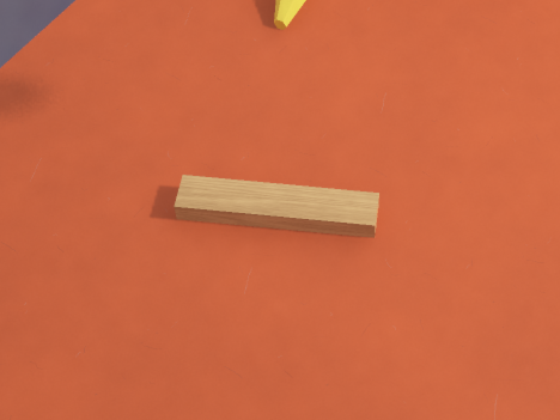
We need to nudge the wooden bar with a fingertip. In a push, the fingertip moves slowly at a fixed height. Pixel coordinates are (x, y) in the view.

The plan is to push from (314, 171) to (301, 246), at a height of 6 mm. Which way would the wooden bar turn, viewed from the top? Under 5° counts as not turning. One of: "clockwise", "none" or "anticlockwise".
clockwise
